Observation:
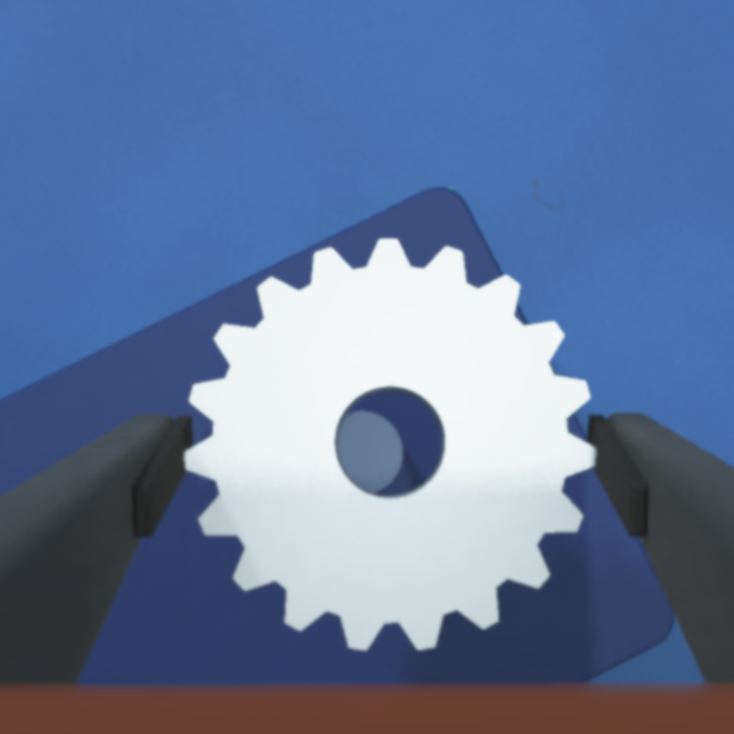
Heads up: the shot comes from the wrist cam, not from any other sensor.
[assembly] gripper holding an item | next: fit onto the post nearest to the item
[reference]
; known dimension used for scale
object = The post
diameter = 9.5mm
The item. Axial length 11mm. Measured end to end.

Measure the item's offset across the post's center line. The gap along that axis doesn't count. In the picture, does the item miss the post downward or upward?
It misses upward in the picture.

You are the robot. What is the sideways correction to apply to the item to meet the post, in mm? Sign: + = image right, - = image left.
-3 mm
